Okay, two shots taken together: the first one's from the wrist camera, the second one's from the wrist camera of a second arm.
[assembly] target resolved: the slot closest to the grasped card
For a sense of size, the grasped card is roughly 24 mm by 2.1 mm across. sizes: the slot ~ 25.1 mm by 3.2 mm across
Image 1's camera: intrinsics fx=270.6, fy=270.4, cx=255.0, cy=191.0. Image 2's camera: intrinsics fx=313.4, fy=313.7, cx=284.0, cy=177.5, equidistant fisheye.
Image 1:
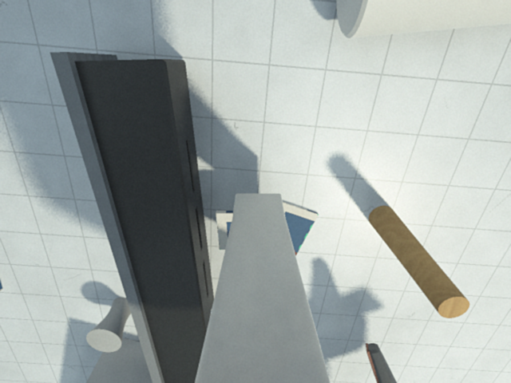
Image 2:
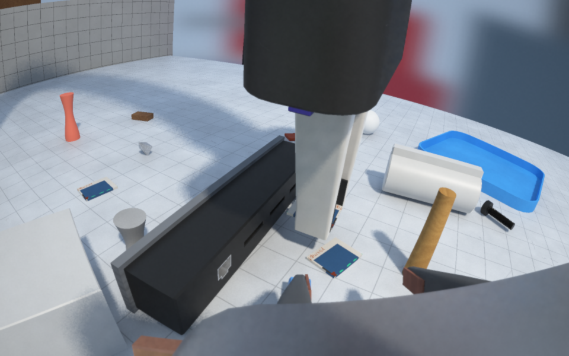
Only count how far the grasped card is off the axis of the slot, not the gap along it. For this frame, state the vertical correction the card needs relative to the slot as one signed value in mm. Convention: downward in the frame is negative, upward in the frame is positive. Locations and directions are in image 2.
-5.3 mm
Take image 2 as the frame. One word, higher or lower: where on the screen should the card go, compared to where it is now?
lower
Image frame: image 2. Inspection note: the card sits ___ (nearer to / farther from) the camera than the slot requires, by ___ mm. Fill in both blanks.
Nearer to, 1.2 mm
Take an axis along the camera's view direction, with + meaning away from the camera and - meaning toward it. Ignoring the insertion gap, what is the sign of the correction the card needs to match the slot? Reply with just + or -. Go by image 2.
+
